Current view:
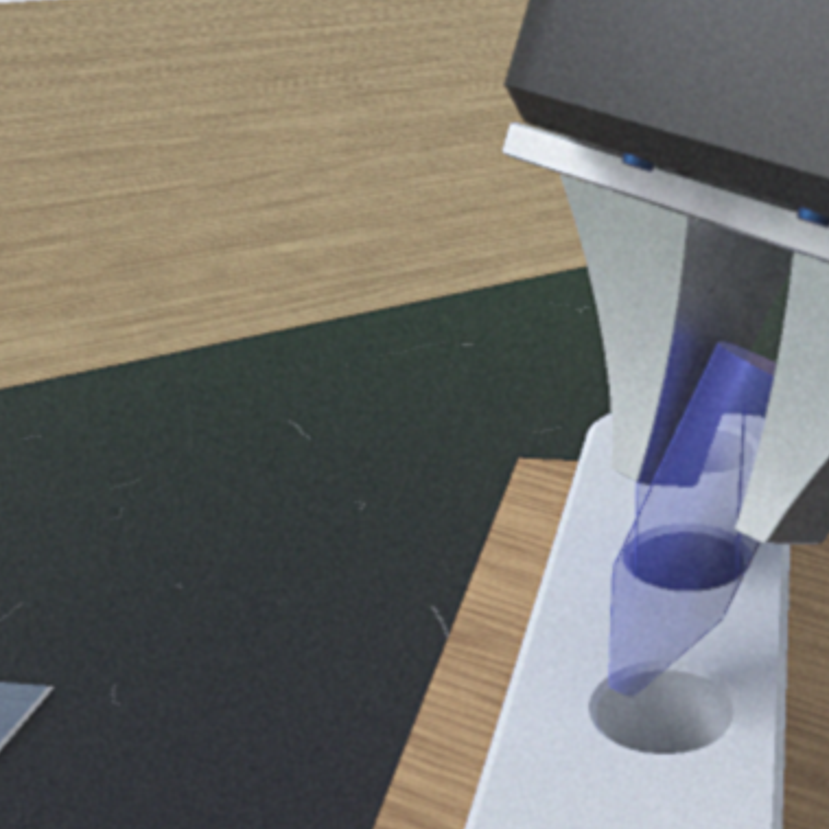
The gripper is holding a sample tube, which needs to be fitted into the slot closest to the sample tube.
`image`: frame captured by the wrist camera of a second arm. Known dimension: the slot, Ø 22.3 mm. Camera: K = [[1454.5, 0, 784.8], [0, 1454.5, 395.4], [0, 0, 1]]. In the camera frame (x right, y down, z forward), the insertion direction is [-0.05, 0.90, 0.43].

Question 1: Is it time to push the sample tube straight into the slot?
Not yet. Tilt the sample tube's tail end 24° left and 16° towards the camera, pivoting on its tip. Shift the sample tube 7.0 mm right and 1.3 mm towards the camera. Then push it straight in.

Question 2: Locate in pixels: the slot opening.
(665, 705)

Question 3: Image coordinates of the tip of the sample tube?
(621, 688)

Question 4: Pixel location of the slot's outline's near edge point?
(665, 749)

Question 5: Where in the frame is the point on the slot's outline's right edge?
(733, 704)

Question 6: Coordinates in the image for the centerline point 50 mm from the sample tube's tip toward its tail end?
(754, 413)

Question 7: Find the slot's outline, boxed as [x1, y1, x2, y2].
[596, 664, 733, 749]

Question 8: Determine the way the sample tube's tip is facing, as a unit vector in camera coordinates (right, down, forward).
[-0.43, 0.89, 0.11]

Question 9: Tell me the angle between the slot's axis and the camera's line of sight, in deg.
53°

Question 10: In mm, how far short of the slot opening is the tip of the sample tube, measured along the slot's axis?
2.4 mm

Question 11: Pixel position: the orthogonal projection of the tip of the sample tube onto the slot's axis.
(665, 693)

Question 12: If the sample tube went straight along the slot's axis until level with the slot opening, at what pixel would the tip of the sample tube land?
(621, 700)
